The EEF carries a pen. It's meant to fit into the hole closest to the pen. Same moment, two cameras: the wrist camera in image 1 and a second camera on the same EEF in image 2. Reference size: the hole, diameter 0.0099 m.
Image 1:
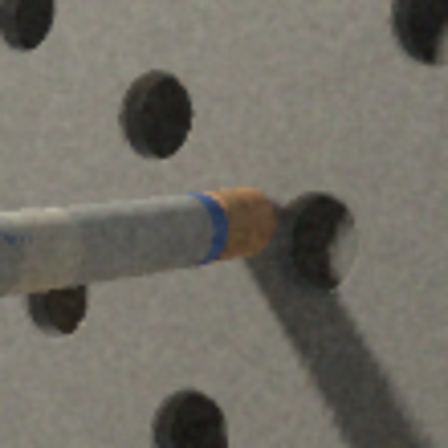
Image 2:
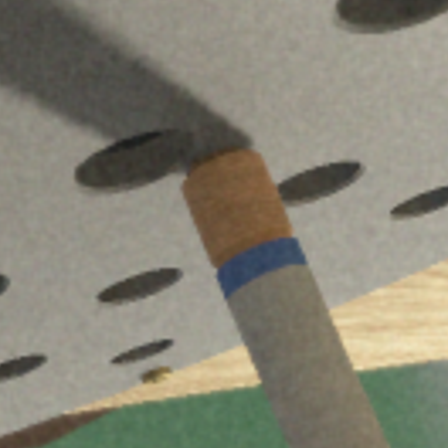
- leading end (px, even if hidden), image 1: (252, 220)
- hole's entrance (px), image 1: (314, 244)
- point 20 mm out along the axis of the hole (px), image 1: (202, 258)
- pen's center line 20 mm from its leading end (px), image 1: (126, 239)
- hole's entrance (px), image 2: (135, 163)
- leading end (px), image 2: (217, 163)
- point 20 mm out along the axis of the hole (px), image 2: (213, 406)
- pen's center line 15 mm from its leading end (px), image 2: (285, 325)
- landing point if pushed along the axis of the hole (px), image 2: (216, 159)
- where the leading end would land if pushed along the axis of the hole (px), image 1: (254, 220)

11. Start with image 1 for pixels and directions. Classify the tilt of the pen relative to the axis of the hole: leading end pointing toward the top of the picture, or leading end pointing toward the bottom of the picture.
up

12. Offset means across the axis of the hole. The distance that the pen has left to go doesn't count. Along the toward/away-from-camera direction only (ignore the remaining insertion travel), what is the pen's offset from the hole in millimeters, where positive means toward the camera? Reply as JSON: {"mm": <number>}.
{"mm": -7.3}

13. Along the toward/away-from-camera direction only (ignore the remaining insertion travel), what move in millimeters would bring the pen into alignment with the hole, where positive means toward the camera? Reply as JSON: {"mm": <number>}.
{"mm": 7.3}

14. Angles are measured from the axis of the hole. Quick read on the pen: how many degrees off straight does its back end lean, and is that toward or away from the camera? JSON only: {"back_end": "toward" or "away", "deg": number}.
{"back_end": "away", "deg": 3}

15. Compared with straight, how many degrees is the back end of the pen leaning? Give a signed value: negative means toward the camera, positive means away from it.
+3°

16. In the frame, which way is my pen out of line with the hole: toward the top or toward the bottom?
top

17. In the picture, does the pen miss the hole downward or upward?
It misses upward in the picture.

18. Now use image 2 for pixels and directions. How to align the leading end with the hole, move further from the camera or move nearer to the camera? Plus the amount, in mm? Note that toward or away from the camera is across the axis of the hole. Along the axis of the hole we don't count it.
nearer, 4.9 mm

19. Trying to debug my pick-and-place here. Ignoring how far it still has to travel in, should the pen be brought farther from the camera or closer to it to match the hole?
Closer

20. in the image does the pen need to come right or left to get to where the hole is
left

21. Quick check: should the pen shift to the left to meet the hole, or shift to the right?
It should shift to the left.
